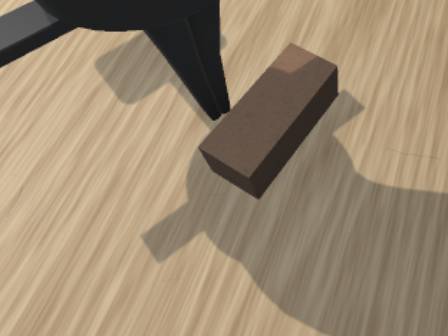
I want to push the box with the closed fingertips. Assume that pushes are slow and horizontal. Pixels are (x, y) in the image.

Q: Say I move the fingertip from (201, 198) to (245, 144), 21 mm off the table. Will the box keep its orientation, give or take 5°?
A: Yes
